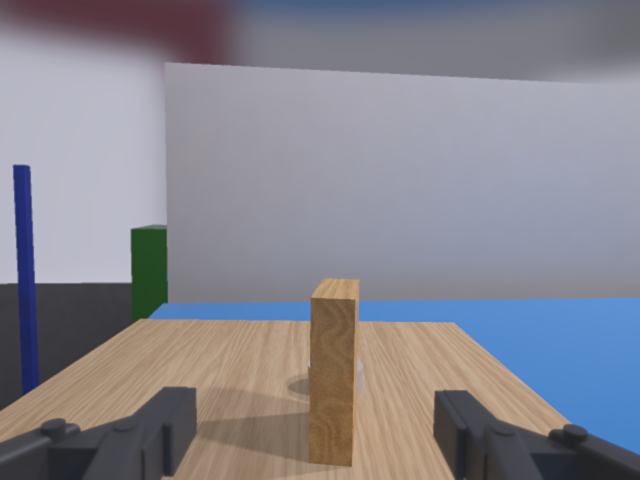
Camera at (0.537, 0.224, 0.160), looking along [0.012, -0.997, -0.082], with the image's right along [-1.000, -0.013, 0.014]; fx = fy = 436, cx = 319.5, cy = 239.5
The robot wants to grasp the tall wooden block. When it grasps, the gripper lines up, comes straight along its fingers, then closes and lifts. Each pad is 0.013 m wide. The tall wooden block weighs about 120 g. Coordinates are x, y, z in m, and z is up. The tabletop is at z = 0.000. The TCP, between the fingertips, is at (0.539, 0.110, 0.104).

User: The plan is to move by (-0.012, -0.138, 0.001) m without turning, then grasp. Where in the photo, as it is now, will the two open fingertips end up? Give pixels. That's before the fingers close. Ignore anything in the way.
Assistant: (286, 297) and (395, 298)

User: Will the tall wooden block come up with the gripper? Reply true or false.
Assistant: false

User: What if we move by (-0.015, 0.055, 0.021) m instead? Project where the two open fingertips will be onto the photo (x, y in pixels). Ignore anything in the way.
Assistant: (186, 452) and (638, 457)

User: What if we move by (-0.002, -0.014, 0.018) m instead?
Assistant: (218, 329) and (431, 332)

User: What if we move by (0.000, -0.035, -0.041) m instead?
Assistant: (227, 473) and (404, 475)

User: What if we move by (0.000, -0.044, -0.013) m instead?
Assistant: (232, 386) and (402, 388)
